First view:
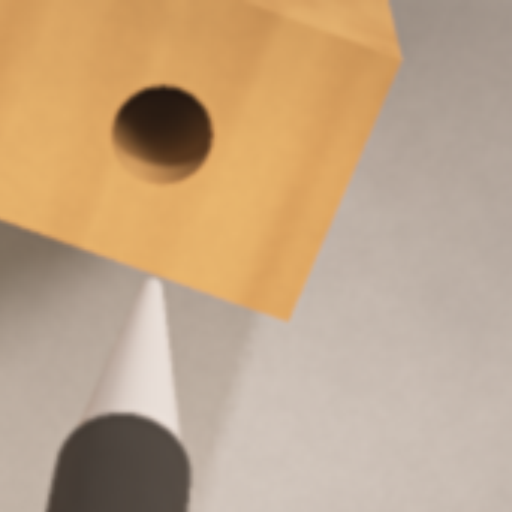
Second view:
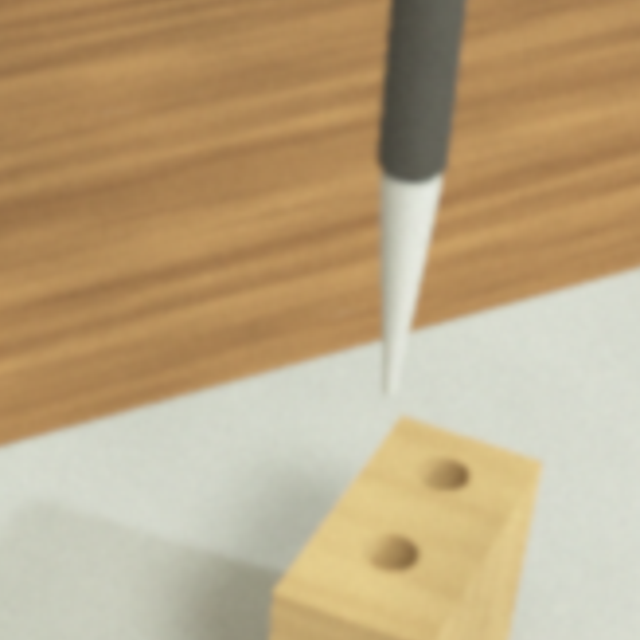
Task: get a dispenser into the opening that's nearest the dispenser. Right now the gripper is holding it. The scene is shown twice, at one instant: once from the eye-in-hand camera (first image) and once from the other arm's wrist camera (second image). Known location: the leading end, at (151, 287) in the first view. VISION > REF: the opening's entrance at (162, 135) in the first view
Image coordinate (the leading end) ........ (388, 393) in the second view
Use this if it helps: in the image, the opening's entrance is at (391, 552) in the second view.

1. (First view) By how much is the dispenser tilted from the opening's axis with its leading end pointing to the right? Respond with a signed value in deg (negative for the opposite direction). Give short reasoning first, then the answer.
Leading end at (151, 287)
20 mm back along its center line: (130, 425)
If it were straight, that would be at (148, 422)
The difference has a component of 18.4 px to the left
At about 18.94 px/mm, that's 18.4 / 18.94 = 1.0 mm
Its rear end leans asin(1.0 / 20) = 3° that way, so its leading end points to the right
Final answer: +3
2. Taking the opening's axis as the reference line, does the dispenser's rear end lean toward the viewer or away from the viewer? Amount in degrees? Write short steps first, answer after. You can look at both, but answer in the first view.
If it were straight, the dispenser would be seen about 20° from end-on
It's seen about 21° from end-on
Its rear end leans 21 - 20 = 1° away from the viewer, so its leading end points toward the viewer
Final answer: Away, 1 degree
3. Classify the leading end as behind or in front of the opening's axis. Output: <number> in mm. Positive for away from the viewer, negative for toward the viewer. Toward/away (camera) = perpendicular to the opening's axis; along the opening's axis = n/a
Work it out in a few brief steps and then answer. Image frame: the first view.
The first view: leading end at (151, 287), opening at (162, 135)
The second view: leading end at (388, 393), opening at (391, 552)
Let g be the gap along the axis, d the offset away from the first view's camera, and s the offset to the right in the first view
s ≈ -0.5 mm
In the first view it looks 8.7 mm out along the axis: 0.3 g + 0.95 d = 8.7
In the second view it looks 16.6 mm out along the axis: 0.76 g - 0.02 d - 0.65 s = 16.6
Solving: g = 21.5 mm, d = 2.4 mm
Final answer: +2.4
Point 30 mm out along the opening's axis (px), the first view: (160, 301)
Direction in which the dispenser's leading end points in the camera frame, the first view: [0.10, -0.52, 0.85]
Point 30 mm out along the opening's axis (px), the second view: (418, 331)
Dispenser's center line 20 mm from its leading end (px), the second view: (405, 221)
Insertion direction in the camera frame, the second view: [-0.07, 0.71, 0.70]
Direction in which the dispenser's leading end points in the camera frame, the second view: [-0.06, 0.75, 0.66]
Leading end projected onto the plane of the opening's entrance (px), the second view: (370, 547)
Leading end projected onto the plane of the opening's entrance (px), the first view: (153, 170)
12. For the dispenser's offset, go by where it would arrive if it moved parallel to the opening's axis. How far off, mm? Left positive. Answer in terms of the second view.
2.4 mm
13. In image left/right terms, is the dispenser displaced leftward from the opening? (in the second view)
Yes
